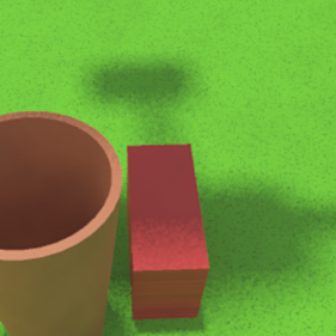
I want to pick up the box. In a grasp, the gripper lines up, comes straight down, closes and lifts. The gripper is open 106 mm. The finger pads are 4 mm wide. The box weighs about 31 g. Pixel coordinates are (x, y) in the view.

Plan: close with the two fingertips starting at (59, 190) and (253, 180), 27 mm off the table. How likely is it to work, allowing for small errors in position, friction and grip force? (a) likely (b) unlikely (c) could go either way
a
